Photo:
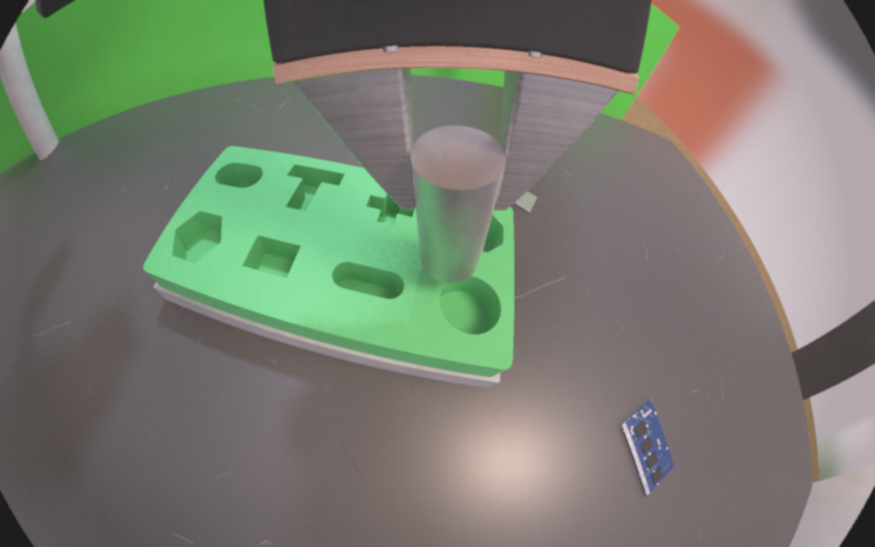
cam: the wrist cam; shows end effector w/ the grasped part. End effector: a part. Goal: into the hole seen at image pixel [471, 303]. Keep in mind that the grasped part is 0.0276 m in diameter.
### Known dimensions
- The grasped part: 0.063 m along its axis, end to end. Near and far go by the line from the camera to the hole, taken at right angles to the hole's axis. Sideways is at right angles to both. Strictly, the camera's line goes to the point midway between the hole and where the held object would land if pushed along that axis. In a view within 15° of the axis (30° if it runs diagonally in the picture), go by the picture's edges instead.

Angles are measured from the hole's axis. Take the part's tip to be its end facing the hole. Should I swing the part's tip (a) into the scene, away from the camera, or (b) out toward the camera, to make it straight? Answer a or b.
b
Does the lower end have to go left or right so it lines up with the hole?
right
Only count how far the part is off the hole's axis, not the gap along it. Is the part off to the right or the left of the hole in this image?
The left
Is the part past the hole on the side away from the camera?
Yes
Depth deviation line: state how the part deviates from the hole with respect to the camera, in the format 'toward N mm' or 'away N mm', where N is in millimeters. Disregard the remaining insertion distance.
away 7.9 mm
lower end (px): (450, 255)
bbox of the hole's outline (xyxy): [439, 275, 501, 334]
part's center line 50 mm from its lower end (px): (456, 184)
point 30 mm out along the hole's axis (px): (494, 273)
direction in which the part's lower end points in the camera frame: [0.00, 0.42, 0.91]
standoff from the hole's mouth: 14.2 mm
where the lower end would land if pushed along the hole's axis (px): (442, 271)
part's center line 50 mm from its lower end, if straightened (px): (486, 175)
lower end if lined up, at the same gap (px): (481, 290)
